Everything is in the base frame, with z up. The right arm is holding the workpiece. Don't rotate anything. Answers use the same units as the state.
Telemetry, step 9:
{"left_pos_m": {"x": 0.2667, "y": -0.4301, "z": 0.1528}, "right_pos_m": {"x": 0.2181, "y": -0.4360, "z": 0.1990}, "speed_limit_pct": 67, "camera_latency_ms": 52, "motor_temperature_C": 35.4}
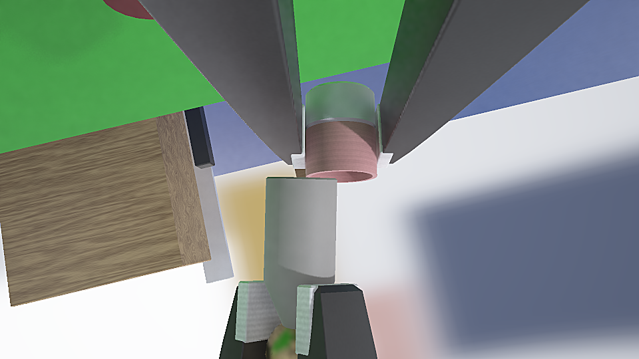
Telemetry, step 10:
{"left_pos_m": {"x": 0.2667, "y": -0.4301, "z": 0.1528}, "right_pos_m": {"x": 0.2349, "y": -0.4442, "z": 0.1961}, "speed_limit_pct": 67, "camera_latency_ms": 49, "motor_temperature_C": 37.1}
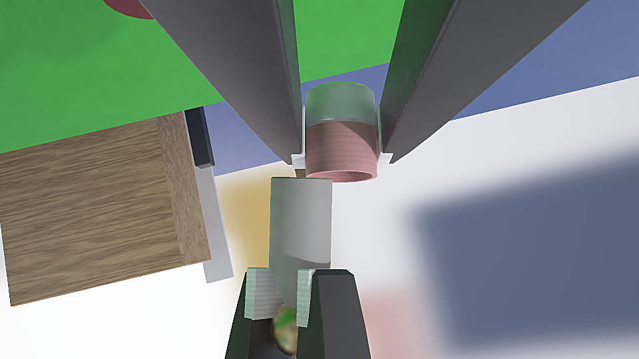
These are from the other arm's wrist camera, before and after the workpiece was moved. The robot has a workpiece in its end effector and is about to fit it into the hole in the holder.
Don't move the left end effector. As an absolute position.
{"x": 0.2667, "y": -0.4301, "z": 0.1528}
